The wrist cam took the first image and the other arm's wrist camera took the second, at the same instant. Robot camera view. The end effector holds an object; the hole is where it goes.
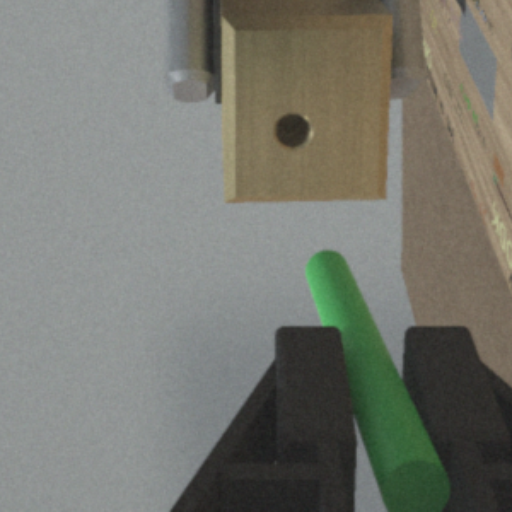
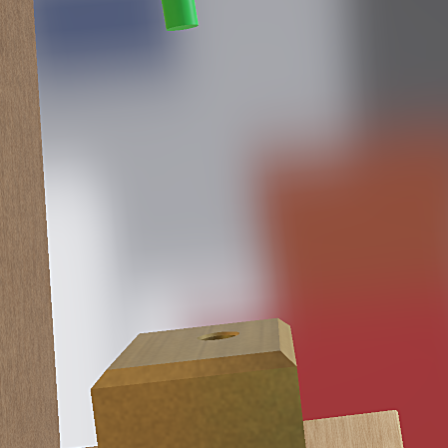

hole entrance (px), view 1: [293, 131]
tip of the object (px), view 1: [326, 270]
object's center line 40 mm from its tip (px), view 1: [411, 479]
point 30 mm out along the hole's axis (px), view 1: [311, 203]
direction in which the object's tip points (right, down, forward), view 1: [-0.08, -0.16, 0.98]
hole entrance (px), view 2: [218, 335]
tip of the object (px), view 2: [182, 27]
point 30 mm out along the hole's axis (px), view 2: [195, 148]
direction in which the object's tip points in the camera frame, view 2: [0.15, 0.98, 0.14]
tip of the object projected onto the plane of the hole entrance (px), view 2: [219, 335]
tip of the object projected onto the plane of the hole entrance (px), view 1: [292, 133]

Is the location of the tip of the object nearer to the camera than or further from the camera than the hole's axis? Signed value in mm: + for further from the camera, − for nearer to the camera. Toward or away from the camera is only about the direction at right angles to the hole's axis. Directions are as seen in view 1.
0.3

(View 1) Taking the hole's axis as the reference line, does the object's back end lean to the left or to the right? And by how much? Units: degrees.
right, 3 degrees

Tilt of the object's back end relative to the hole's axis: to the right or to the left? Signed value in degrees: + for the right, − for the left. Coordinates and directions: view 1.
3

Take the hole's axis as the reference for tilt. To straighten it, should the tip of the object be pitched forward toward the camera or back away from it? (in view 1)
The tip should be pitched forward toward the camera.

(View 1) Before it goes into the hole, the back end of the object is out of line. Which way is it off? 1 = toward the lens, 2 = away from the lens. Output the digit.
1
